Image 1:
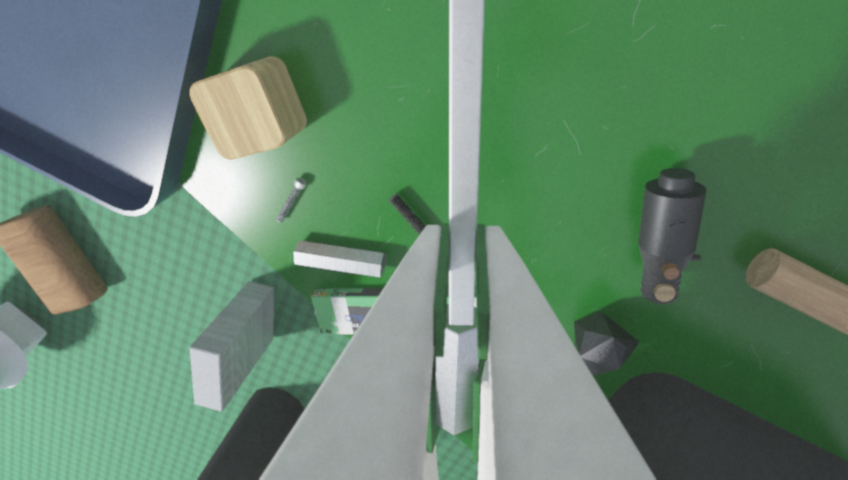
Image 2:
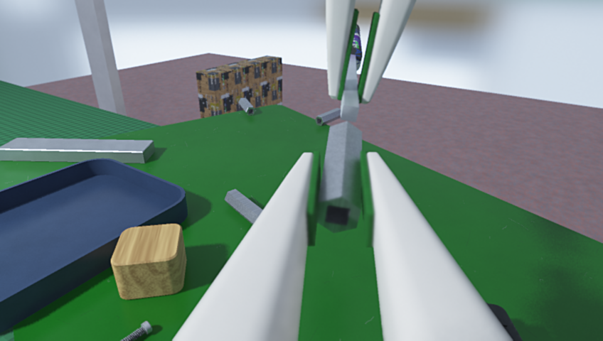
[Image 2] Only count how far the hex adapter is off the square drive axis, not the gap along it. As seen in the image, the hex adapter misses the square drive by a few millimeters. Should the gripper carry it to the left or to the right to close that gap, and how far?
To the right, 2 mm
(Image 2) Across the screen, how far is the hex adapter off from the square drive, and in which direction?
2 mm to the left
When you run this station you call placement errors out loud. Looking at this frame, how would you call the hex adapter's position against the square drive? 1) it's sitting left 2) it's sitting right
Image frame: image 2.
1
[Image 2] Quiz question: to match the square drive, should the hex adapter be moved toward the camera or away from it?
Toward it
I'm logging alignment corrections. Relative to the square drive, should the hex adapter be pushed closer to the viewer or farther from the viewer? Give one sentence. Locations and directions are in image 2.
It should be pushed closer to the viewer.
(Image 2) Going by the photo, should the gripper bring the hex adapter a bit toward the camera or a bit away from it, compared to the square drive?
A bit toward the camera, 7 mm.
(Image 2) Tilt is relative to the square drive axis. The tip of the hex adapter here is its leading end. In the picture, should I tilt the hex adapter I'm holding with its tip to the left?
Yes
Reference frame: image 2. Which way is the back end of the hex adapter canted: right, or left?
It's canted left.
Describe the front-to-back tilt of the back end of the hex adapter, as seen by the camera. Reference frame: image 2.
Leaning away from the camera
